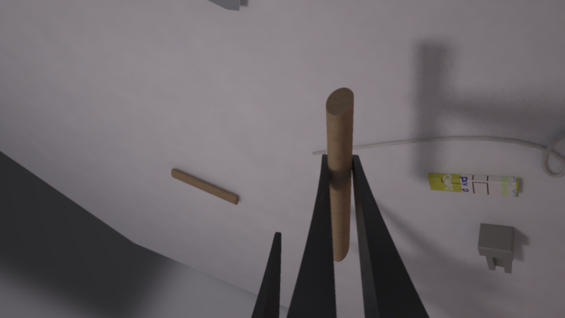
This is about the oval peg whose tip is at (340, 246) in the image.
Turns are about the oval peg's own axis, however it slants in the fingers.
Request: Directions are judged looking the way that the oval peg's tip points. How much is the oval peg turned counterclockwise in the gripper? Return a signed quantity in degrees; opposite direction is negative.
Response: -14

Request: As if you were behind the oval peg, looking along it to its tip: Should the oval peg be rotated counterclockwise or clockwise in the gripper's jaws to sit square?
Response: Counterclockwise

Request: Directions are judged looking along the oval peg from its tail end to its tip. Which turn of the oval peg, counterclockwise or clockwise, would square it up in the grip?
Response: Counterclockwise
